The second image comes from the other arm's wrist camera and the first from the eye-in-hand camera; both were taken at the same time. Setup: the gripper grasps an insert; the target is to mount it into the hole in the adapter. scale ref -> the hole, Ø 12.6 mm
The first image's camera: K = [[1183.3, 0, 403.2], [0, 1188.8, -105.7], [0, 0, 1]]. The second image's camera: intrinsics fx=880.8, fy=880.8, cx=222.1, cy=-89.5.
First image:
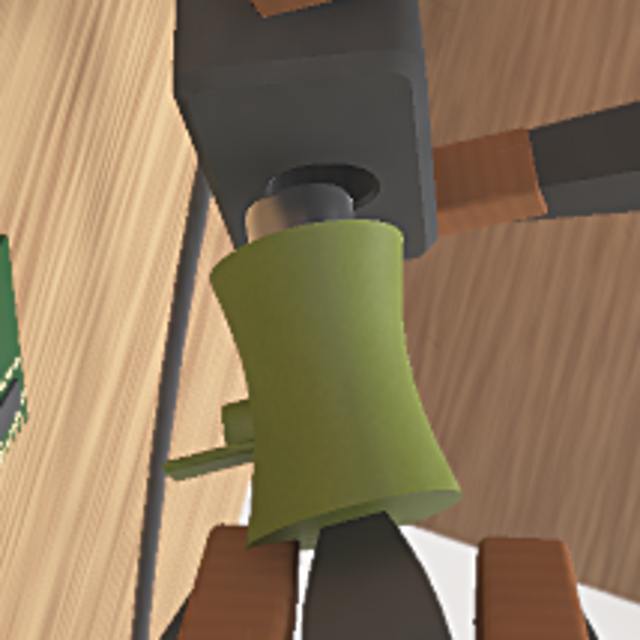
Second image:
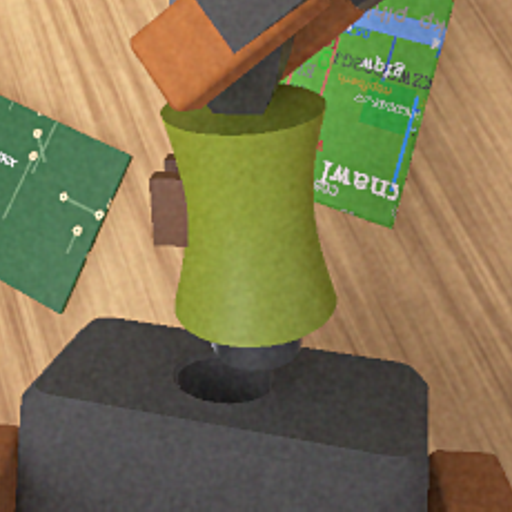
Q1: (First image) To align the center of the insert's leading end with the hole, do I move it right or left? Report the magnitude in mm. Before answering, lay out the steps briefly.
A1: Tip at [297, 205], hole at [323, 190]
Gap along the axis ≈ 3.5 mm
Pushed straight in, it lands at [296, 177]
Its miss has a component of 26.1 px left
Scale that way ≈ 8.47 px/mm
Offset = 26.1 / 8.47 = 3.1 mm
Answer: right, 3.1 mm
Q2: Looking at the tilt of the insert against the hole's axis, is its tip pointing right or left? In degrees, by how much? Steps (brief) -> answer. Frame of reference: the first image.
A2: Tip at [297, 205]
30 mm back along its center line: [349, 486]
If it were straight, that would be at [305, 489]
The difference has a component of 44.2 px right
At about 10.04 px/mm, that's 44.2 / 10.04 = 4.4 mm
Its back end leans asin(4.4 / 30) = 8° that way, so its tip points left
Answer: left, 8°
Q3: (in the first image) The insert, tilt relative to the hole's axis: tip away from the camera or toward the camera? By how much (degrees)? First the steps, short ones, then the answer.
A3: If it were straight, the insert would be seen about 64° from end-on
It's seen about 69° from end-on
Its back end leans 69 - 64 = 5° away from the camera, so its tip points toward the camera
Answer: toward, 5°
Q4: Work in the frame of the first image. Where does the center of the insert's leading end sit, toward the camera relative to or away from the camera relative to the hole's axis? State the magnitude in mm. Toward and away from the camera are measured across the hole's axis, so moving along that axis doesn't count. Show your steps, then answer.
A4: The first image: tip at [297, 205], hole at [323, 190]
The second image: tip at [258, 345], hole at [224, 376]
Let g be the gap along the axis, d the offset away from the first image's camera, and s the offset to the right in the first image
s ≈ -3.1 mm
In the first image it looks 1.5 mm out along the axis: 0.9 g + 0.44 d + 0.01 s = 1.5
In the second image it looks 4.4 mm across the axis (right is positive): -0.95 d - 0.3 s = 4.4
Solving: g = 3.5 mm, d = -3.7 mm
Answer: toward, 3.7 mm
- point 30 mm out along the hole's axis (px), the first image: [334, 458]
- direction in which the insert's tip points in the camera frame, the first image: [-0.23, -0.79, 0.57]
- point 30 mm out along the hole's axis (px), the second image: [234, 151]
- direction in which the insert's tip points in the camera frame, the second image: [0.06, 0.99, 0.09]
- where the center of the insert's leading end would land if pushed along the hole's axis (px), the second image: [256, 371]
